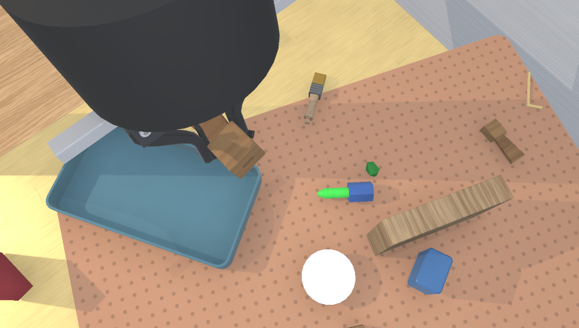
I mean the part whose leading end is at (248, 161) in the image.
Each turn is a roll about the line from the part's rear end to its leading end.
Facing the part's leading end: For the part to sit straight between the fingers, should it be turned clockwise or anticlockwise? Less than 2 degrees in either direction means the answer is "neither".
Clockwise

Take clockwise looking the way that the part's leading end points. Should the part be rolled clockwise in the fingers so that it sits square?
No

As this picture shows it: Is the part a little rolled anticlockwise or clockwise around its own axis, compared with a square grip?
Anticlockwise

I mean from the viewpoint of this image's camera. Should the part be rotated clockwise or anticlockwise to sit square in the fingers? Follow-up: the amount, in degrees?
14 degrees clockwise
